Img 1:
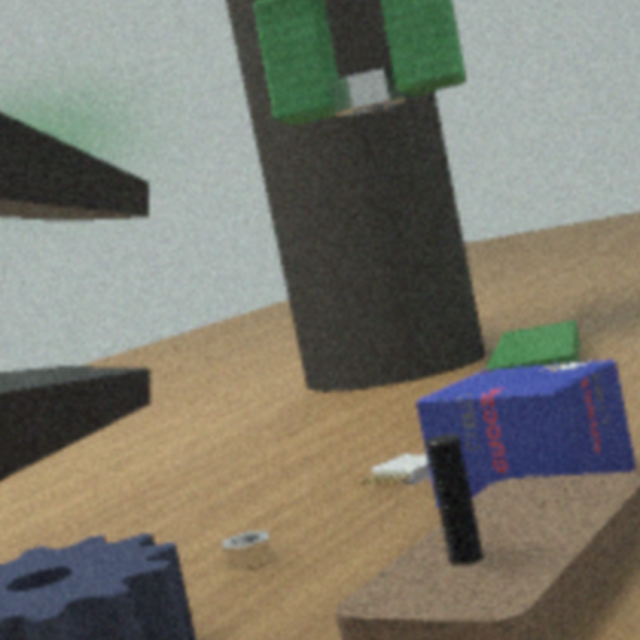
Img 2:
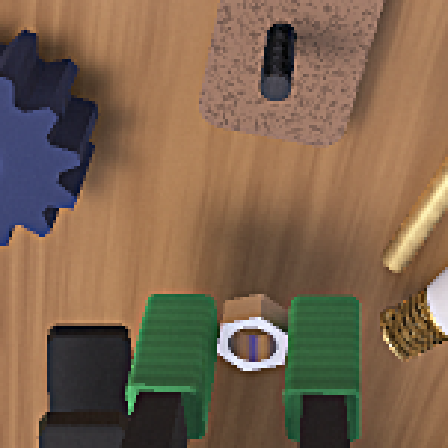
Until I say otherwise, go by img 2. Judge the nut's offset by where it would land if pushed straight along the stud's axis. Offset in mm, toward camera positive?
-4.7 mm
